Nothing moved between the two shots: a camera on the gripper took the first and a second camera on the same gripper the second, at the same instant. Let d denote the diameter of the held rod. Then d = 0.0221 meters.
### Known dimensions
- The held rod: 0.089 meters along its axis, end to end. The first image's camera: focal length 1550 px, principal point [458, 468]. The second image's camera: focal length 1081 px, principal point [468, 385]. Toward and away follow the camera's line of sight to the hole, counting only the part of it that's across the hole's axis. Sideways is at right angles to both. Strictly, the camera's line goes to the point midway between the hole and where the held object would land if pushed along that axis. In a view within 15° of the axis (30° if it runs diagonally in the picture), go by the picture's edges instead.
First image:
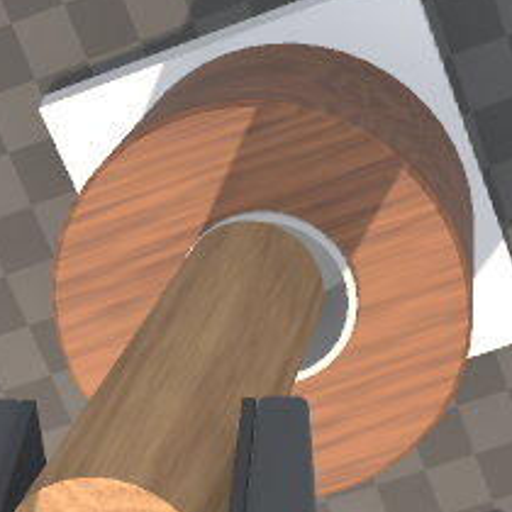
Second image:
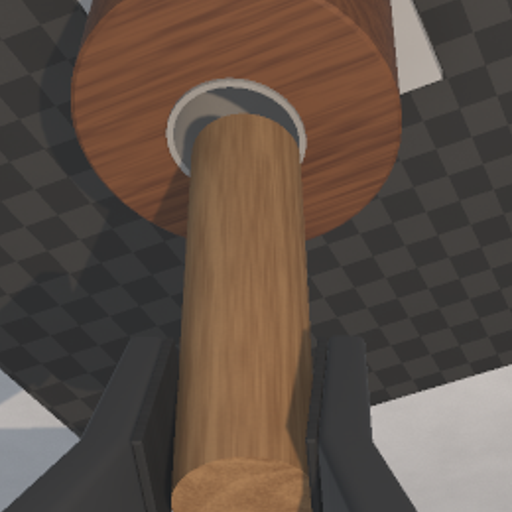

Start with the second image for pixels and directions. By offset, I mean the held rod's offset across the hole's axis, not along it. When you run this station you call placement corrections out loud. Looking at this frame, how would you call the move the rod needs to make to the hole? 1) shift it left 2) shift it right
1
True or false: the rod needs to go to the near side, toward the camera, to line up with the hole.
True
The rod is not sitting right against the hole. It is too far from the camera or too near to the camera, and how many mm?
Too far from the camera, by 2.3 mm.
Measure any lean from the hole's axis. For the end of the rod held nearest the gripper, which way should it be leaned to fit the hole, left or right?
left
